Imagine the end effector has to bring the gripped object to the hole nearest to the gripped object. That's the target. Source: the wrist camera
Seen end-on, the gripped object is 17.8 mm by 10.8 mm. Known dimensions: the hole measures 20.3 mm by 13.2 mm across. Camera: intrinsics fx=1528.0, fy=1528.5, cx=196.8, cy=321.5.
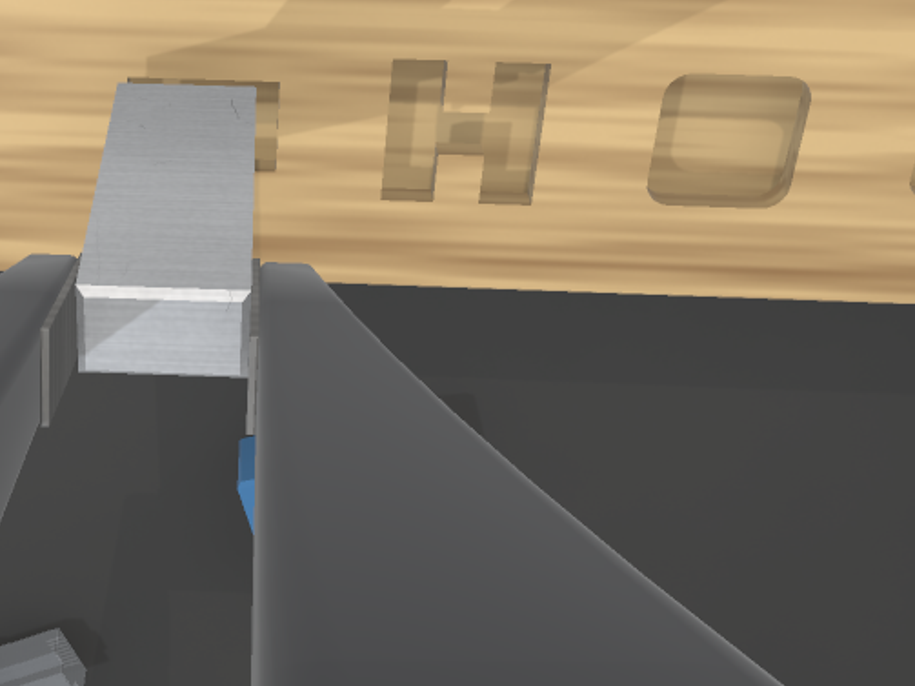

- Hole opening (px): [202, 125]
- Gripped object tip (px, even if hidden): [186, 119]
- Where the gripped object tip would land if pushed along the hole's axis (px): [188, 104]
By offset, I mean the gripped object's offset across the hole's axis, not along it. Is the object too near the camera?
Yes
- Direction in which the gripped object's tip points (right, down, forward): [0.04, -0.54, 0.84]
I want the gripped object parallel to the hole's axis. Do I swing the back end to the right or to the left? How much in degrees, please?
Left, 0.5 deg
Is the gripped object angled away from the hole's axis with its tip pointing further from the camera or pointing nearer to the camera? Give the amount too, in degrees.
Nearer, 1.7 deg
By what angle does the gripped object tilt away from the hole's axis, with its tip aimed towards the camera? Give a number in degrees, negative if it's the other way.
1.7
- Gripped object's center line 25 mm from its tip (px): [176, 212]
